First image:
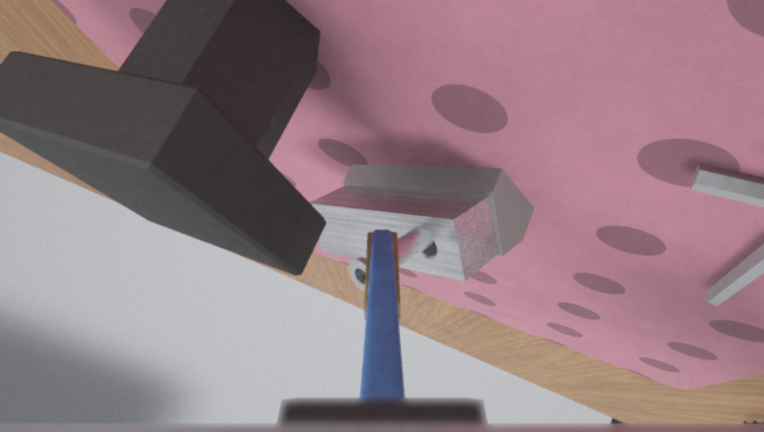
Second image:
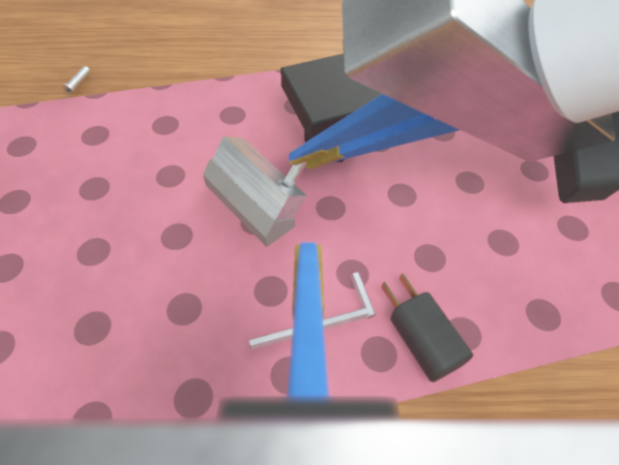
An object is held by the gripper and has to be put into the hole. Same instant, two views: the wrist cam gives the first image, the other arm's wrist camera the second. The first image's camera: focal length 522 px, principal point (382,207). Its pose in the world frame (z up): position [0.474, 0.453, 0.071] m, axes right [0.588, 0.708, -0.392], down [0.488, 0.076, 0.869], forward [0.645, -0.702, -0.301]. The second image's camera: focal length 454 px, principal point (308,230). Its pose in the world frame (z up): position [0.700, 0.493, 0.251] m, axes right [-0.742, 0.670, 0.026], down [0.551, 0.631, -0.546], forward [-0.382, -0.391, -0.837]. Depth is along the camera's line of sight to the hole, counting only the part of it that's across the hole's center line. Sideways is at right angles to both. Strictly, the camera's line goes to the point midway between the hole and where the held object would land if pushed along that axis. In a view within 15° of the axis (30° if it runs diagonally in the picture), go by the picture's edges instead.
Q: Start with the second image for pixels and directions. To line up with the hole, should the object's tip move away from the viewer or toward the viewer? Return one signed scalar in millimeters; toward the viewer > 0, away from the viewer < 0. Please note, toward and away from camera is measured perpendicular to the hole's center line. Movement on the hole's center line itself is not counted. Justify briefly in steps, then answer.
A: The second image: tip at (288,183), hole at (285,184)
The first image: tip at (423,236), hole at (426,246)
Let g be the gap along the axis, d the offset away from the second image's camera, and s the offset to the right in the second image
s ≈ 1.8 mm
In the second image it looks 1.3 mm out along the axis: 0.93 g + 0.36 d = 1.3
In the first image it looks -3.0 mm across the axis (down is positive): -1.0 d + 0.02 s = -3.0
Solving: g = 0.2 mm, d = 3.0 mm
=> 3.0
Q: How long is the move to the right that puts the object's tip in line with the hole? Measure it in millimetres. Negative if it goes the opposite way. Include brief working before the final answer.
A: Tip at (288,183), hole at (285,184)
Gap along the axis ≈ 0.2 mm
Pushed straight in, it lands at (288,184)
Its miss has a component of 2.9 px to the right
Scale that way ≈ 1.61 px/mm
Offset = 2.9 / 1.61 = 1.8 mm
=> -1.8
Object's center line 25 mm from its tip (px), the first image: (364,274)
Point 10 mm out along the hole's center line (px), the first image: (404,261)
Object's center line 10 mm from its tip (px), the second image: (296,170)
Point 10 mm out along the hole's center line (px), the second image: (292,170)
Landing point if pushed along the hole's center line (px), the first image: (423,235)
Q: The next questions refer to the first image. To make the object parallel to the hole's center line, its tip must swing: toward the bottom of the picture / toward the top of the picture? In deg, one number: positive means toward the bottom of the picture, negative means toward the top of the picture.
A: 0
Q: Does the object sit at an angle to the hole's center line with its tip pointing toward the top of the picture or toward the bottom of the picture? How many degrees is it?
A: 0°
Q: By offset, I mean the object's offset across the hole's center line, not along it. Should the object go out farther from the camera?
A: Yes
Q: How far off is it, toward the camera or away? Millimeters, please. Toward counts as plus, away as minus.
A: +1.8 mm
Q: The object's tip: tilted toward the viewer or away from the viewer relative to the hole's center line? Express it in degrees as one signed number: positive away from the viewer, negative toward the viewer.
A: 1
